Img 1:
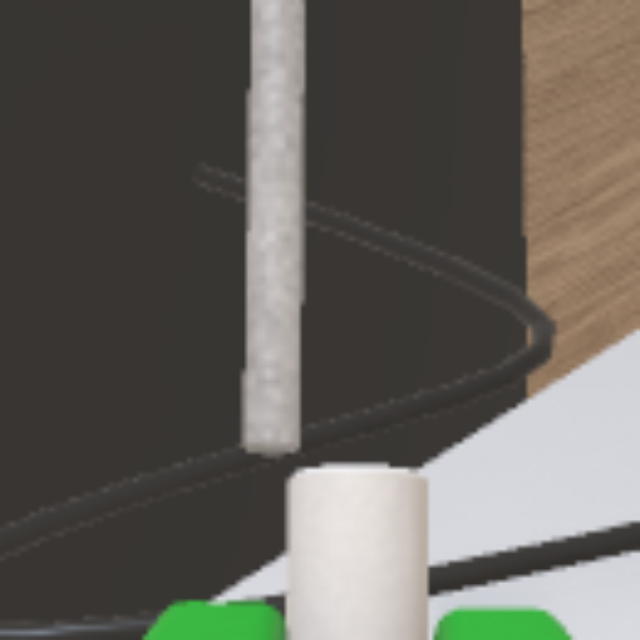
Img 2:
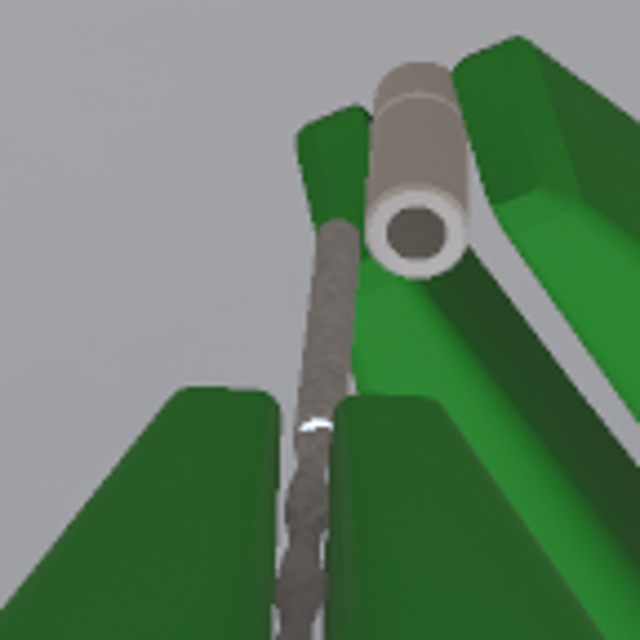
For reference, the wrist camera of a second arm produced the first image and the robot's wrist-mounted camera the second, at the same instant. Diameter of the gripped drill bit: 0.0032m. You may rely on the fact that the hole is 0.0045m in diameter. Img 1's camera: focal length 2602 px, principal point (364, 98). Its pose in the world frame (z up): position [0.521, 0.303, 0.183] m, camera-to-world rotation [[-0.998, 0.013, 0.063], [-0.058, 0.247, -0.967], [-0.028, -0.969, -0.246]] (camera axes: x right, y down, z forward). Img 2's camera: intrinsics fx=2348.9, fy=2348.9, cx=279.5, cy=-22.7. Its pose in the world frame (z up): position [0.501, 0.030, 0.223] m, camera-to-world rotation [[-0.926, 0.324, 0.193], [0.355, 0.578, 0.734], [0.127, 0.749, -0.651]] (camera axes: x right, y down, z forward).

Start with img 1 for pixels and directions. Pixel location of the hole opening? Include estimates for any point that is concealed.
(358, 473)
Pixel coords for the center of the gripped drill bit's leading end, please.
(271, 451)
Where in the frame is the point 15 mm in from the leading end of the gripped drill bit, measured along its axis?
(275, 193)
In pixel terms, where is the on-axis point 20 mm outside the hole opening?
(360, 124)
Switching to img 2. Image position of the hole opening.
(416, 233)
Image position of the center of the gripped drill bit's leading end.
(338, 236)
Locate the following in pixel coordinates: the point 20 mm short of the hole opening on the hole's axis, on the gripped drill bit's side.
(412, 375)
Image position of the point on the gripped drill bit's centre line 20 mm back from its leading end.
(324, 379)
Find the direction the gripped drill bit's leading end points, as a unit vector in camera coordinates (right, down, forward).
[0.07, -0.36, 0.93]
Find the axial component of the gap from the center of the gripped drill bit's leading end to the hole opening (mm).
1.6
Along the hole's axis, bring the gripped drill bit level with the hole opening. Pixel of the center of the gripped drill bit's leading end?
(339, 226)
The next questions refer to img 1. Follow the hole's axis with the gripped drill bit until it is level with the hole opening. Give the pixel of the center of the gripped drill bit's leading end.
(271, 479)
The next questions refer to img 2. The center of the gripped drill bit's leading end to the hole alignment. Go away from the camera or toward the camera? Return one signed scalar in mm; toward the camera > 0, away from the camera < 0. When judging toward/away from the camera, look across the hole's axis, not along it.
-0.1
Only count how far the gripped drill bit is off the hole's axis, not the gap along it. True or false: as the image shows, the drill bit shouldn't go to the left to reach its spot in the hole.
True
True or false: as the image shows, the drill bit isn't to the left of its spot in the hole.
False
